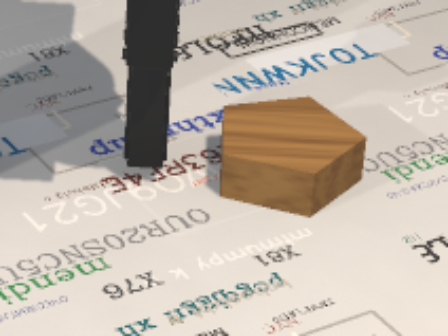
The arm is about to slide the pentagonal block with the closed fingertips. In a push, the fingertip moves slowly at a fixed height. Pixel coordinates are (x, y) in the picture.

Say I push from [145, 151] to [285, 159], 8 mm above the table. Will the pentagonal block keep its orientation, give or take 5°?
Yes.
